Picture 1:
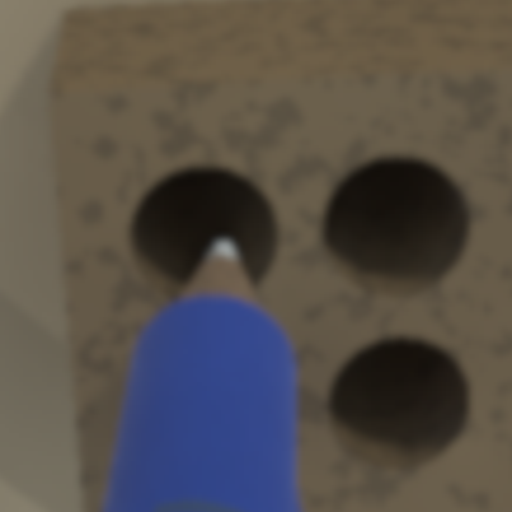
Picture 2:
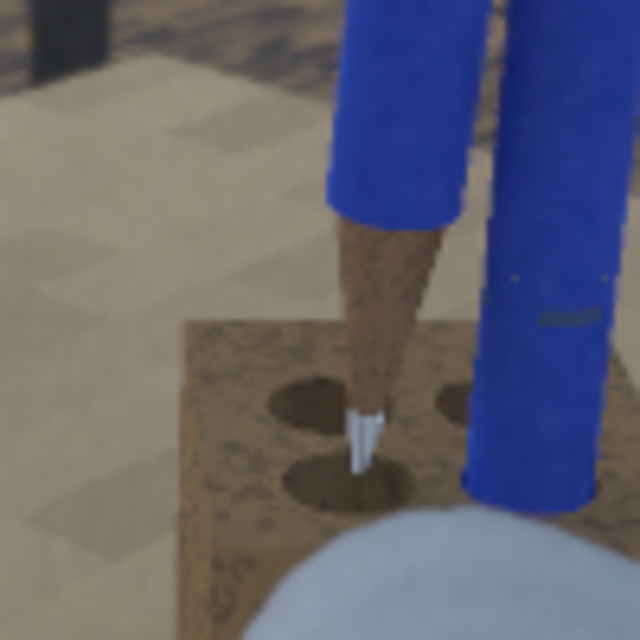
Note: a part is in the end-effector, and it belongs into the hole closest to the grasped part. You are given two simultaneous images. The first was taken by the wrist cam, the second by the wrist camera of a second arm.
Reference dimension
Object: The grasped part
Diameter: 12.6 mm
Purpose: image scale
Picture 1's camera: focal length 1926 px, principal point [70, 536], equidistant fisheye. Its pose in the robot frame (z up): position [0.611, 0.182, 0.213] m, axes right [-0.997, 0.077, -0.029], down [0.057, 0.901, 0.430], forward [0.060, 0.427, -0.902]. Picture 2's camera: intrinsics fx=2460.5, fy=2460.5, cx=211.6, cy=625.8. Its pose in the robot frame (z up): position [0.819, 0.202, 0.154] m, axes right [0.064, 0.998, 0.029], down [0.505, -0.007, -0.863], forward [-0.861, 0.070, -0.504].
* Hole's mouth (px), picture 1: [204, 236]
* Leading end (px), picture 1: [224, 247]
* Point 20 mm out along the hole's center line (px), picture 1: [213, 306]
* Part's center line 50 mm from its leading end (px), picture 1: [202, 496]
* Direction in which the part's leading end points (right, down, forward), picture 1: [0.10, -0.47, 0.88]
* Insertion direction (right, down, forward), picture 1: [0.03, -0.43, 0.90]
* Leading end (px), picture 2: [359, 470]
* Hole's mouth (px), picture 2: [351, 483]
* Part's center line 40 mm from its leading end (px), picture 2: [409, 81]
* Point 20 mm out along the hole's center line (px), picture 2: [363, 291]
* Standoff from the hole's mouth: 0.6 mm
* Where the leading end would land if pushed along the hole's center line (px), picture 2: [358, 475]
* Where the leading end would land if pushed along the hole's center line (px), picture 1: [224, 245]
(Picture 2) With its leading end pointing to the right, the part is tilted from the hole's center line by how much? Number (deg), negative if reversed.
-3
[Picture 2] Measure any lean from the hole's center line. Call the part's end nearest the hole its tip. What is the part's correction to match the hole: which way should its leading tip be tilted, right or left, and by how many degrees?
Right, 3 degrees
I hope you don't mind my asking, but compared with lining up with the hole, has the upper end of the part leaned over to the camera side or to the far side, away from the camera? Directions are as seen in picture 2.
Camera side
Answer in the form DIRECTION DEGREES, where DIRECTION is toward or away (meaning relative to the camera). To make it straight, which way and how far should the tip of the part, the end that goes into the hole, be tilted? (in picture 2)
toward 4
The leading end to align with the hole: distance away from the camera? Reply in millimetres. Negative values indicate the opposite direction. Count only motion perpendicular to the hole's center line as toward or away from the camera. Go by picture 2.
-1.8
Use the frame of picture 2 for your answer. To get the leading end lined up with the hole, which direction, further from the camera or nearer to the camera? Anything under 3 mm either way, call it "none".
none
